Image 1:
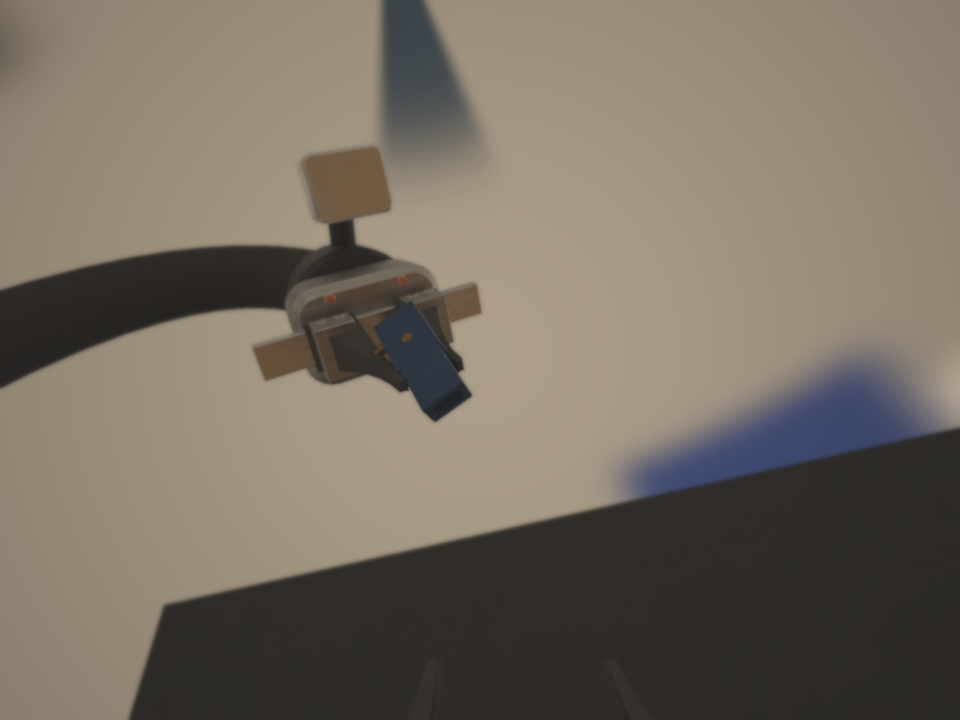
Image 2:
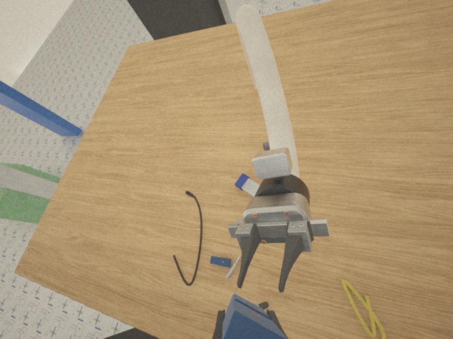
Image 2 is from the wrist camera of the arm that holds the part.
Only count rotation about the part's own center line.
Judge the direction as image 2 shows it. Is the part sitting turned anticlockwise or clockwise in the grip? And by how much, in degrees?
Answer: Clockwise, 25°
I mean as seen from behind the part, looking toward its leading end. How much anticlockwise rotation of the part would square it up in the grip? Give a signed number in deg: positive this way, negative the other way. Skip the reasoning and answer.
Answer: 25
